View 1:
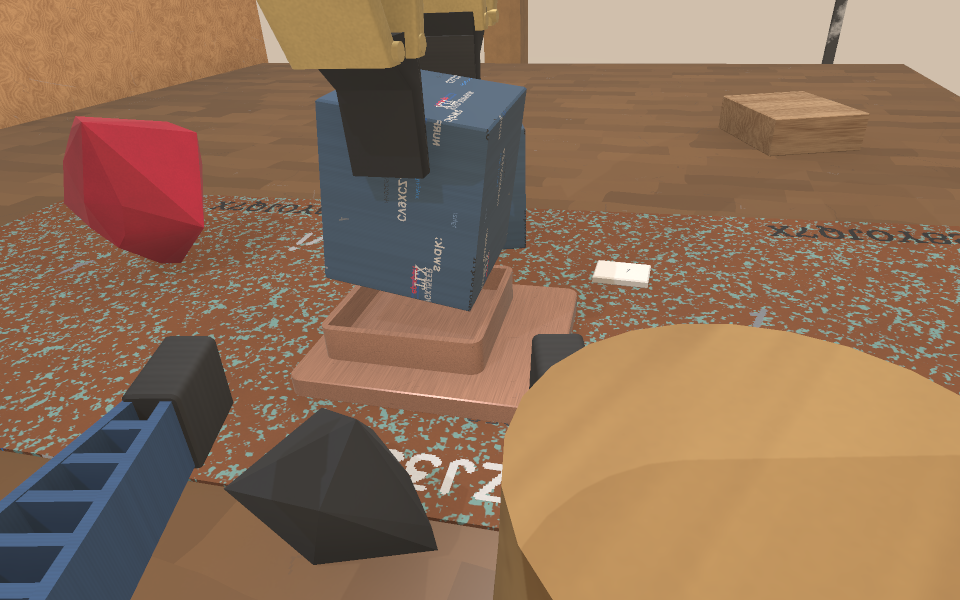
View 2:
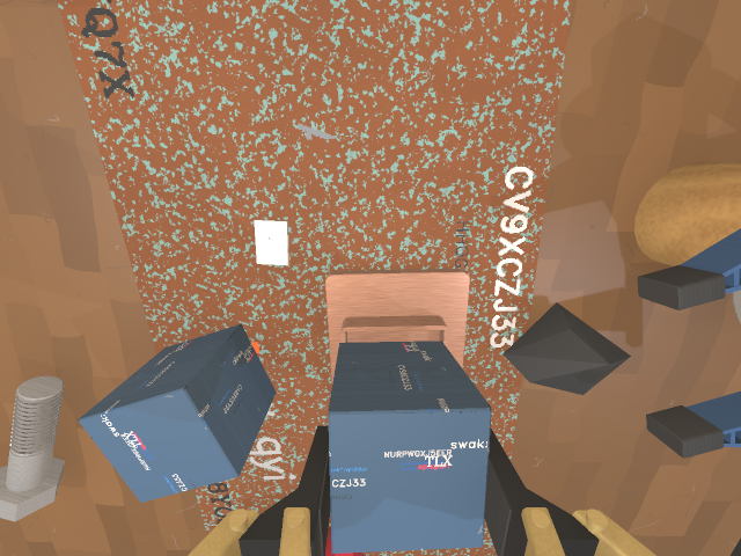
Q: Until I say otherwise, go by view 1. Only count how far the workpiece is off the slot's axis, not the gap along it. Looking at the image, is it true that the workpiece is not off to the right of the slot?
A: No

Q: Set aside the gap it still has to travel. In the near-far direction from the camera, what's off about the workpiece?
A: It's too far from the camera.

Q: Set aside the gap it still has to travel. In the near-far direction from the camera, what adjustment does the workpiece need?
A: Move it nearer the camera.

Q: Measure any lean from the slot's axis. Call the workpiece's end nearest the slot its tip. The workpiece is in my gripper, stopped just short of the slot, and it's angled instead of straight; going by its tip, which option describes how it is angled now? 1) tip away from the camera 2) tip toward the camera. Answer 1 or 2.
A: 1

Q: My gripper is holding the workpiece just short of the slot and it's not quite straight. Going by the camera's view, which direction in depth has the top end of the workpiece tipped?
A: Toward the camera

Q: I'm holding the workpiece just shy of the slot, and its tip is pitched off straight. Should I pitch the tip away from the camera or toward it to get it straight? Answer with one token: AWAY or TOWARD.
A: TOWARD

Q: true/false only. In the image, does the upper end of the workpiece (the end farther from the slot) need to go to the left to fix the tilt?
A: true
